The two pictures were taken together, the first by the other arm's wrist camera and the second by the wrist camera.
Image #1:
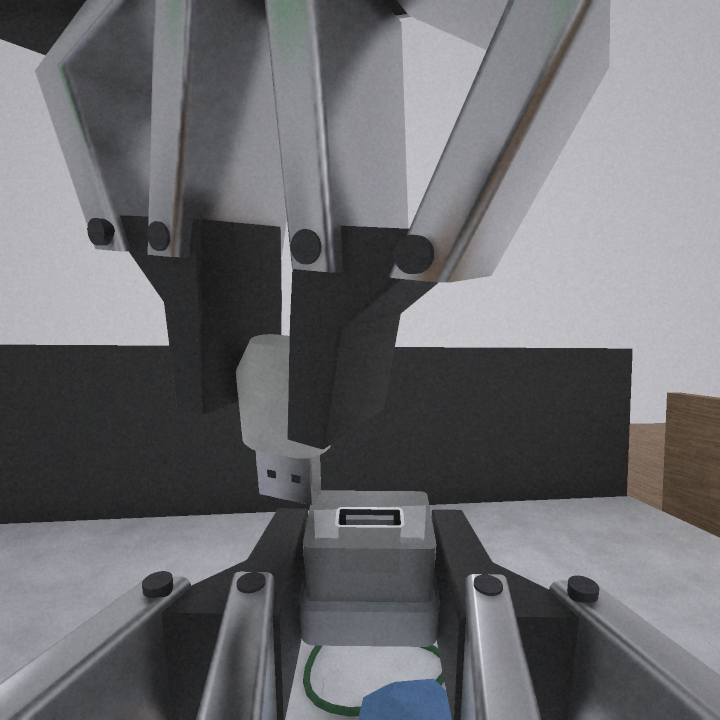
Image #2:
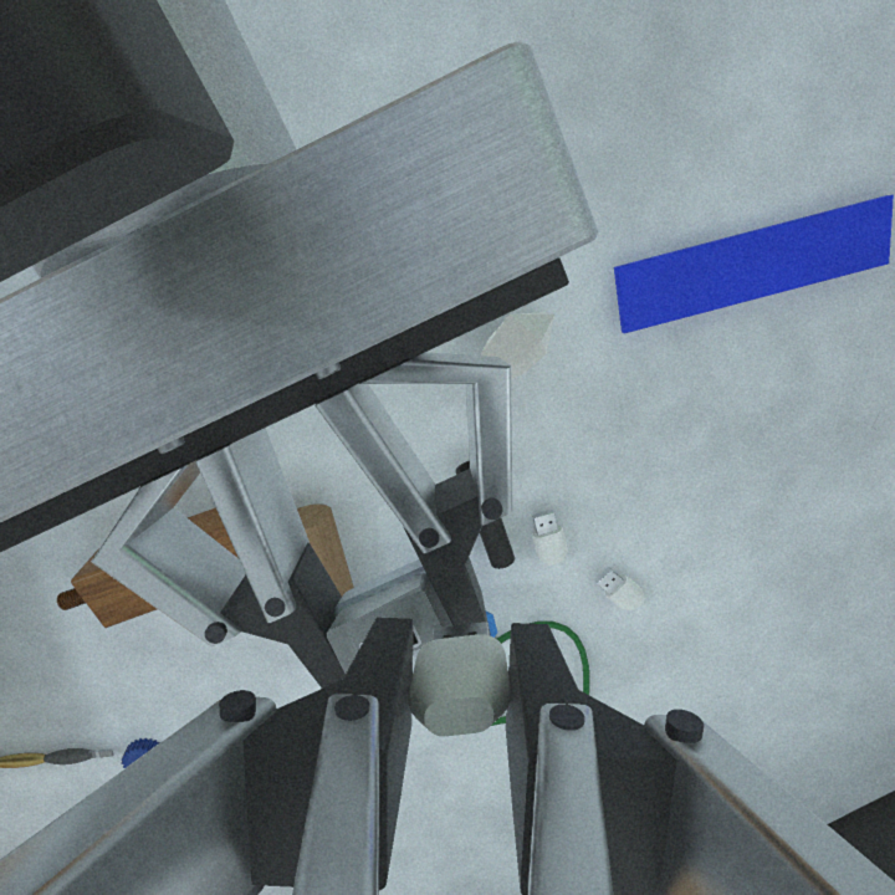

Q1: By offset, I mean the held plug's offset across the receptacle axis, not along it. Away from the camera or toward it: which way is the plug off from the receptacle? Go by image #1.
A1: away
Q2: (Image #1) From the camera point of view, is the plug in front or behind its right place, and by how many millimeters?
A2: Behind, 5 mm
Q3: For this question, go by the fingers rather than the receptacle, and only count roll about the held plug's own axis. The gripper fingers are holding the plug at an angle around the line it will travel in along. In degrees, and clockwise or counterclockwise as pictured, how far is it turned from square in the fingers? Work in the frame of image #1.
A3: 9 degrees, counterclockwise
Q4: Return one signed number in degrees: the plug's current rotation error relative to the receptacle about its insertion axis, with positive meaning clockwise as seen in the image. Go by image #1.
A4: 17
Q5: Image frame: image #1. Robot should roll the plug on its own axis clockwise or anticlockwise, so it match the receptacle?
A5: anticlockwise
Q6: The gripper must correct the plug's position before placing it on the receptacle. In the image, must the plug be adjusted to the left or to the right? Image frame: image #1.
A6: To the right
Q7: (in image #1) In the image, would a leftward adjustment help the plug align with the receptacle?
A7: No
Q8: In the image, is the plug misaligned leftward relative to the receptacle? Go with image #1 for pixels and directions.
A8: Yes
